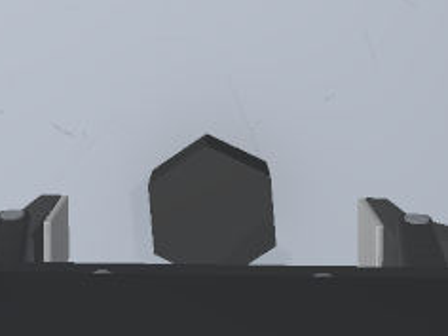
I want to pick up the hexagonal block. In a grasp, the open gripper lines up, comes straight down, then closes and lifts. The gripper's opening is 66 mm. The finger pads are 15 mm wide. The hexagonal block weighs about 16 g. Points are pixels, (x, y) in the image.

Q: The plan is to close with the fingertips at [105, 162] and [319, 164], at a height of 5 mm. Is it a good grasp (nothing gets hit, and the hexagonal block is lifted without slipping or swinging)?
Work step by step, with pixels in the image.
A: Way in: clear.
The fingers overlap it by 11 mm from their tips.
Width at the pads: 36 mm
Once gripped, the pads press on it head-on.
Weight: about 16 g
Center of mass: [212, 206], 12 mm horizontally from the middle of where it's gripped
The pads can hold that.
Answer: Yes.
